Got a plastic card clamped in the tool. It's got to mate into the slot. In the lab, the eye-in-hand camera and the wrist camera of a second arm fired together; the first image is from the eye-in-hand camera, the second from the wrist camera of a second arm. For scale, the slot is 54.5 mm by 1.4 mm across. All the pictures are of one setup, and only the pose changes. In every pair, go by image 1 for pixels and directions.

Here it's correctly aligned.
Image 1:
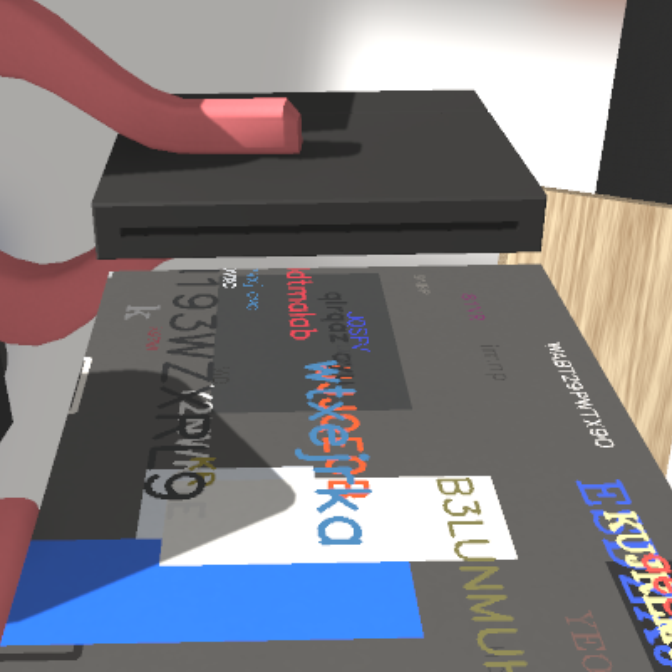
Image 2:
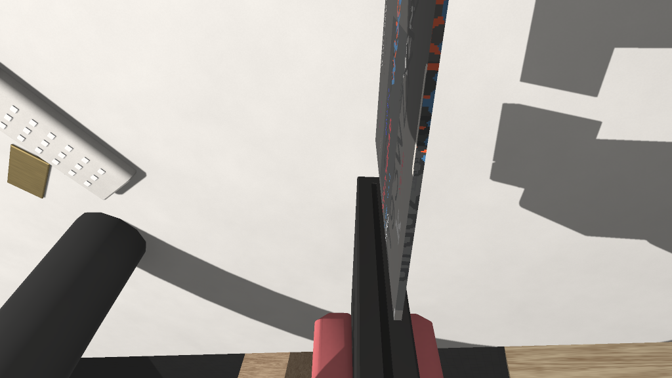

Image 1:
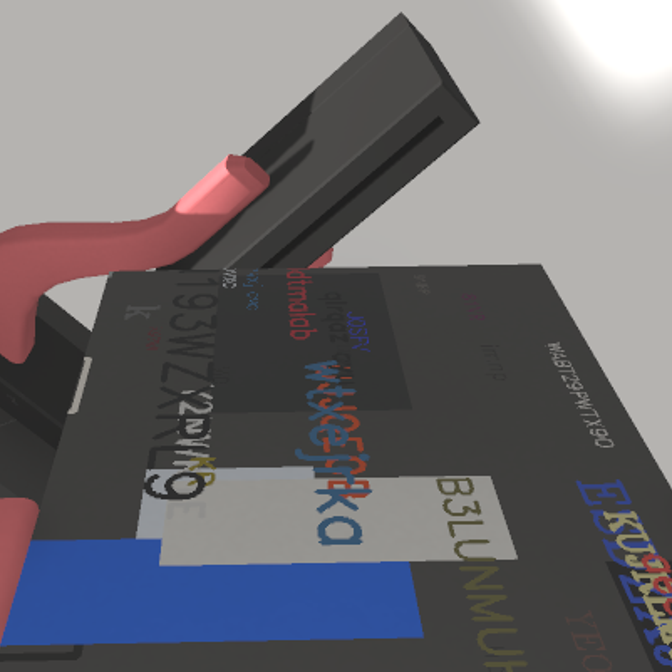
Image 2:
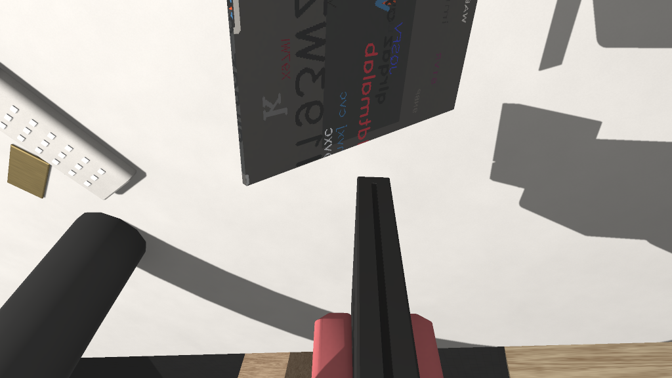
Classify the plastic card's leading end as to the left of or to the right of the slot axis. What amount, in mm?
right, 3 mm
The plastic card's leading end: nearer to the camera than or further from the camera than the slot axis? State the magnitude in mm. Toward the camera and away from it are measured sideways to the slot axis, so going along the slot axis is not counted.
nearer, 5 mm
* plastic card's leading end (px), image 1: [325, 270]
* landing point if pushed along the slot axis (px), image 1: [318, 204]
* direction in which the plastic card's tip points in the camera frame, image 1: [-0.01, -0.40, 0.92]

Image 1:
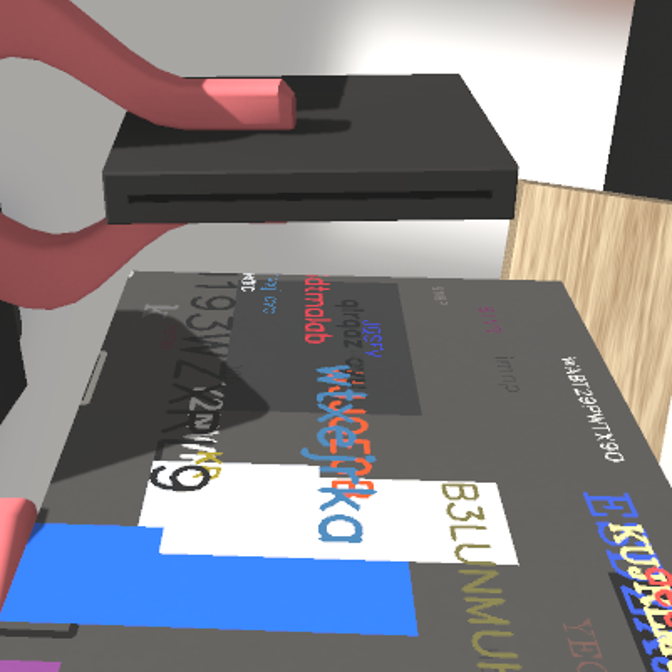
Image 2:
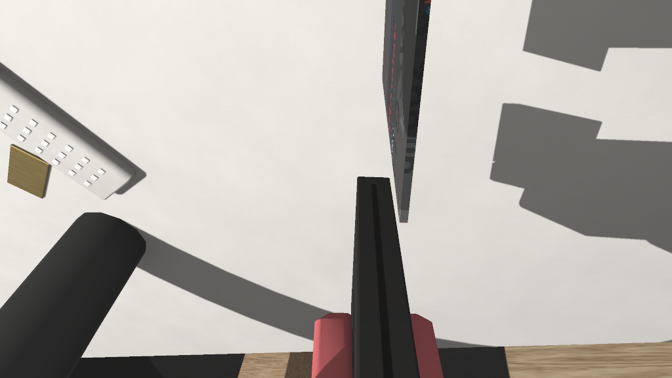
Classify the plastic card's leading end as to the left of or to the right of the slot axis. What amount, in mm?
right, 3 mm
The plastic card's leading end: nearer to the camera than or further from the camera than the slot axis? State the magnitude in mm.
further, 1 mm
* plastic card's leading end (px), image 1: [344, 278]
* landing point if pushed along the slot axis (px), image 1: [331, 198]
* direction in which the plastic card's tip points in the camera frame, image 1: [0.04, -0.37, 0.93]
